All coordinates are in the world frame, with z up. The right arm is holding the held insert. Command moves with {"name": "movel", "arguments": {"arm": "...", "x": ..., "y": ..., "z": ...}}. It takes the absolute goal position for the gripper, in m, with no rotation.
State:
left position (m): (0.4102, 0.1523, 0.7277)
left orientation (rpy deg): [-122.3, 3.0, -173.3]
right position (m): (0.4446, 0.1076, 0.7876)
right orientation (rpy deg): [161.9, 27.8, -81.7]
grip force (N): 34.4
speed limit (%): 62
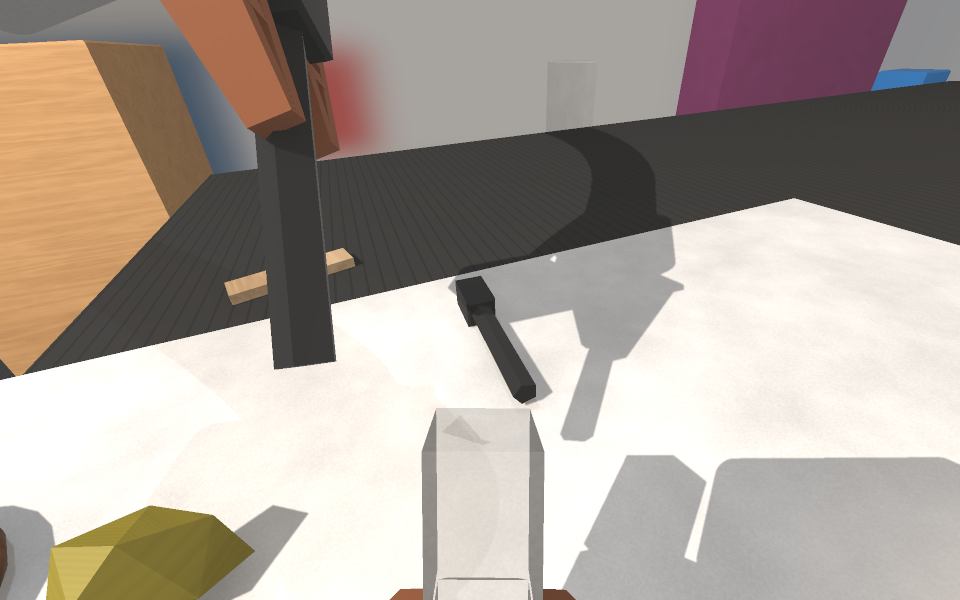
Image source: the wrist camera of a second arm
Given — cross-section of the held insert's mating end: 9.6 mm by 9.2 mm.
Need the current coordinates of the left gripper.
(0.4102, 0.1523, 0.7277)
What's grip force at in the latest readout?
34.4 N
